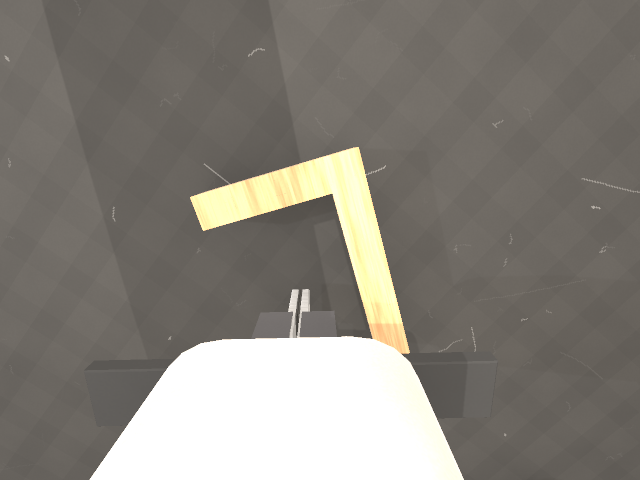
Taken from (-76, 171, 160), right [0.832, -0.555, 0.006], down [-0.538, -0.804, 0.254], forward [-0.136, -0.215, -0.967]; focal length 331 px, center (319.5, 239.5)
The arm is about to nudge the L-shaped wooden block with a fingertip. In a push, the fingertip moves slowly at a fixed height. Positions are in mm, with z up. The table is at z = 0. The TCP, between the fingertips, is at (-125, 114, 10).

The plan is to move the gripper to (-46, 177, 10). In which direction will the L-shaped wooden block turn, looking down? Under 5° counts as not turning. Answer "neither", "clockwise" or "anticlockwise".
clockwise

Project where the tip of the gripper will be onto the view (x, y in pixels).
(369, 100)

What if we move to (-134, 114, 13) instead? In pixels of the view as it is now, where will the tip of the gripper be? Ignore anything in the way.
(285, 321)

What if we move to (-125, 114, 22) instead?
(300, 320)

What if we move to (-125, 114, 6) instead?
(301, 304)

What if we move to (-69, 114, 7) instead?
(397, 246)

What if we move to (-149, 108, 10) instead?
(269, 341)
